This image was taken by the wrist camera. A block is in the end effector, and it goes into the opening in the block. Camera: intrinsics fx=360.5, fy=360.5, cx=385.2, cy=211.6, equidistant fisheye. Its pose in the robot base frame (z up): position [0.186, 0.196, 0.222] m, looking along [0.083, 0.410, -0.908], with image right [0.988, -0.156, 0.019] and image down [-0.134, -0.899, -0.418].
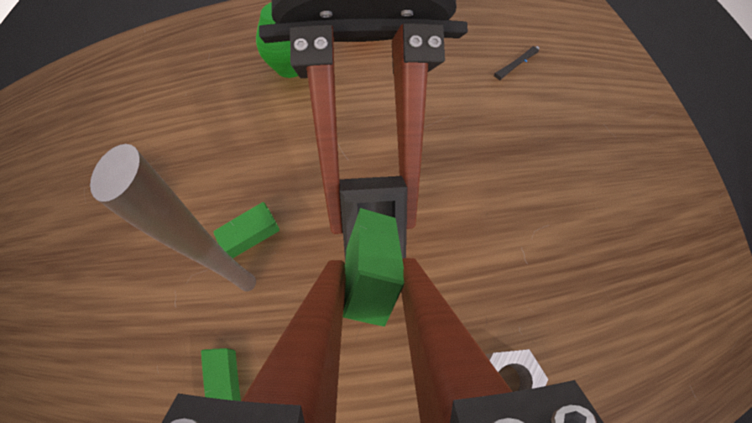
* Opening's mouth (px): [376, 223]
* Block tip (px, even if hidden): [370, 232]
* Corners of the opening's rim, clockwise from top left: [357, 203], [395, 200], [395, 242], [359, 245]
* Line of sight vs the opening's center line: 27.9°
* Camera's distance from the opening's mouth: 15.7 cm
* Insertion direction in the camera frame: [-0.13, -0.43, 0.89]
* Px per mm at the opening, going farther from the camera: 2.0
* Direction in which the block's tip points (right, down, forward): [-0.05, -0.43, 0.90]
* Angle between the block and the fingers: 9.4°
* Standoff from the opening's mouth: 18.6 mm
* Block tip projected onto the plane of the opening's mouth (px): [366, 211]

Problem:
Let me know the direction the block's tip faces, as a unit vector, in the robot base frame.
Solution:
[0.08, 0.77, -0.64]

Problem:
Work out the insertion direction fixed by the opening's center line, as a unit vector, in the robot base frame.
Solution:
[0.00, 0.77, -0.64]

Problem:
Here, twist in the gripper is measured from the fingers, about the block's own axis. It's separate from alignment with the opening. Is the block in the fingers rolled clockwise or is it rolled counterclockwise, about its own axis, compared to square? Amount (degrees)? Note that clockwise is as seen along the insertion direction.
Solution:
Clockwise, 19.2°

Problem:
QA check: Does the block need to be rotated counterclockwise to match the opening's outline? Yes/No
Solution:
Yes

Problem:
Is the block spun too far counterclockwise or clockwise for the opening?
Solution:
Clockwise

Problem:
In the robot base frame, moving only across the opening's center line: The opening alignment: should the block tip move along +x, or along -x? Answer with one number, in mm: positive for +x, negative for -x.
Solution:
3.9

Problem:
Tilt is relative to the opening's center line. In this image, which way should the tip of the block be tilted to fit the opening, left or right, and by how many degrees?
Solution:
Left, 4.8 degrees

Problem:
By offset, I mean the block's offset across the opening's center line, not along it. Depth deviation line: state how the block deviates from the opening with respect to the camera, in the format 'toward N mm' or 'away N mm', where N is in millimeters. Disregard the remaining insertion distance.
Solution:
toward 6.6 mm

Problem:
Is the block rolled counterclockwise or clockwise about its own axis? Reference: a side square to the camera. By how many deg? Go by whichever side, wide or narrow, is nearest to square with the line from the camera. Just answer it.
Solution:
Clockwise, 19.0°

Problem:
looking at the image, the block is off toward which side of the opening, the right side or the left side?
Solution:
the left side

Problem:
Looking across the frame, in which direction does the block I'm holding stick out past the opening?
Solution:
To the left.
